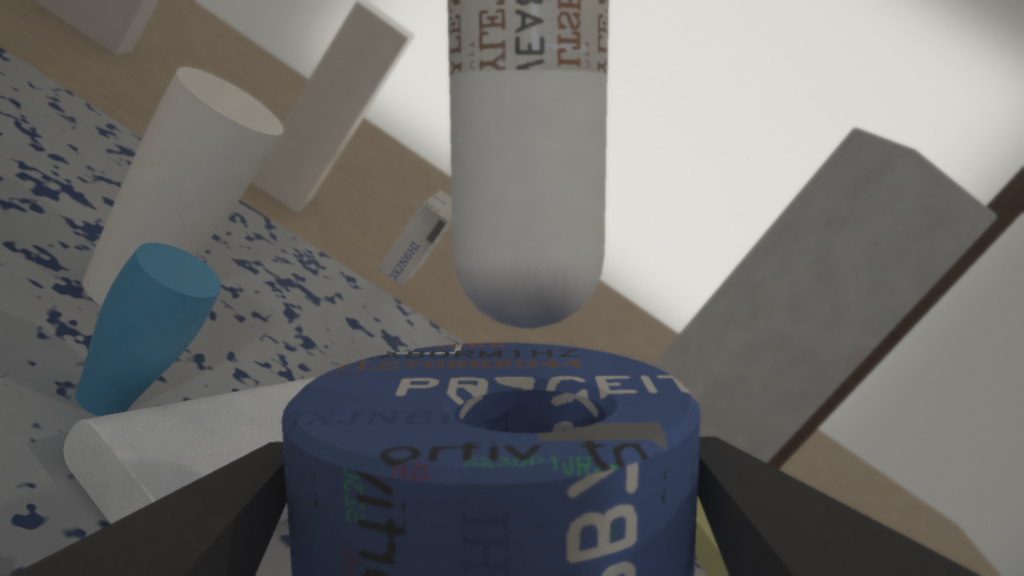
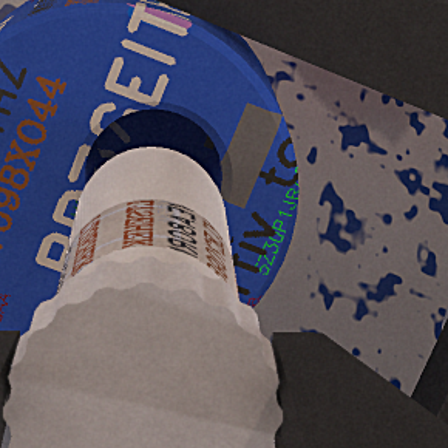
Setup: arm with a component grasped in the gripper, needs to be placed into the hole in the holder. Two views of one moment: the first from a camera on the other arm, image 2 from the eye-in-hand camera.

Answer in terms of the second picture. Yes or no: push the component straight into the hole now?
Yes. It's lined up and straight, so guide it straight in.
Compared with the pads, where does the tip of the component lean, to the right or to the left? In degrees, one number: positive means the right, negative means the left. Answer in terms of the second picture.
0
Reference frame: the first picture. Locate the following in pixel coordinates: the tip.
(528, 325)
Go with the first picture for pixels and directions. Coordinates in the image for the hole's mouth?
(529, 402)
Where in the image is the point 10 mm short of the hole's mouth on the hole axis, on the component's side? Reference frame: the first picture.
(529, 349)
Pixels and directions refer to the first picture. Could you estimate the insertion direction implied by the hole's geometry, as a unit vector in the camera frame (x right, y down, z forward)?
[0.01, 0.98, 0.19]
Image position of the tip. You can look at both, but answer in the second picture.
(151, 200)
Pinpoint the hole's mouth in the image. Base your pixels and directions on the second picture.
(153, 178)
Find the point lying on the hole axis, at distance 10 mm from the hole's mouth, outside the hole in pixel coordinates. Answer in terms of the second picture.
(152, 193)
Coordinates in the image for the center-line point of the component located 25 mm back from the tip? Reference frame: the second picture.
(150, 243)
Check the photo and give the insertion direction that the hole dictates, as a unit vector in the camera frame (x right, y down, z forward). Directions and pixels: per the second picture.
[-0.02, -0.20, 0.98]
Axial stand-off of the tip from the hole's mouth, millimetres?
15 mm
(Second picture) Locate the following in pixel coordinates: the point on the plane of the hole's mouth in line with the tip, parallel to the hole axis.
(152, 179)
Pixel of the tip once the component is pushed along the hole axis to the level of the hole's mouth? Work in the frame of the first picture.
(529, 402)
